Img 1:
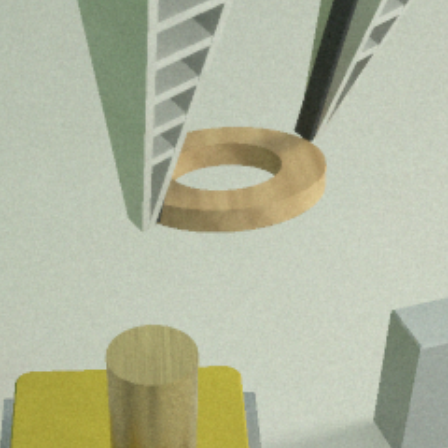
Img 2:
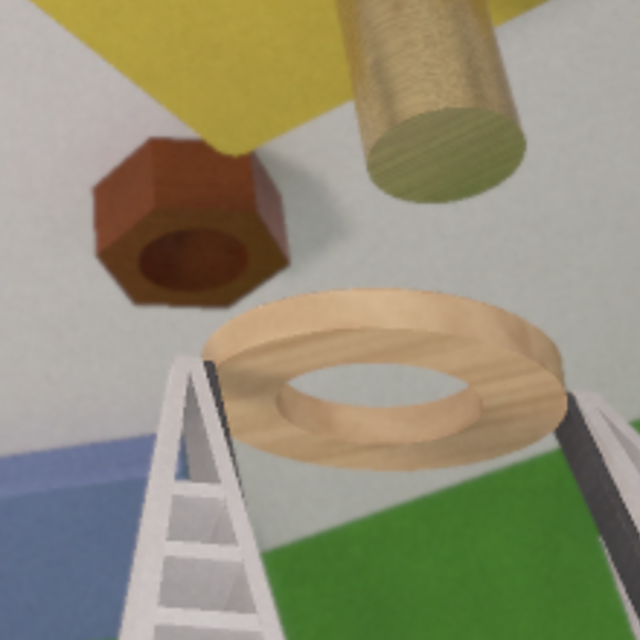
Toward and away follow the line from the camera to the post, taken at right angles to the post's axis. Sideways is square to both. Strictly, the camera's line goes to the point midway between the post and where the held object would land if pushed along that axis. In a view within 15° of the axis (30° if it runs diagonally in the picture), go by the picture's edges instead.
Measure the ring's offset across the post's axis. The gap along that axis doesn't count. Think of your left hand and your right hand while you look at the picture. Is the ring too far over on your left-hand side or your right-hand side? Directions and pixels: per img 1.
It's too far over on the right-hand side.

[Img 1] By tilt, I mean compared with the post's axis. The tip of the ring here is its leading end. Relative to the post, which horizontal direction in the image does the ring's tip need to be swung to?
Left

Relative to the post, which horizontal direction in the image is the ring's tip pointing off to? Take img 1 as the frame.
Right

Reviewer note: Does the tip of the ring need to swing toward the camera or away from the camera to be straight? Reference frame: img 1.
The tip needs to swing 8.5° away from the camera.

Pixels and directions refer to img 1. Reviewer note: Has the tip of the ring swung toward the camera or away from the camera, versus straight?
The tip has swung 8.5° toward the camera.

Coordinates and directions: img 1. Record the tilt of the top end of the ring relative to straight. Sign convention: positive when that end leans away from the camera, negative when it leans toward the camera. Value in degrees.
8.5°

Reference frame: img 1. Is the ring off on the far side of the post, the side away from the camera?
Yes

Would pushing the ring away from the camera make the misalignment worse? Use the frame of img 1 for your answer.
Yes

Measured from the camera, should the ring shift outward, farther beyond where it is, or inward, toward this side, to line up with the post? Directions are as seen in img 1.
Inward
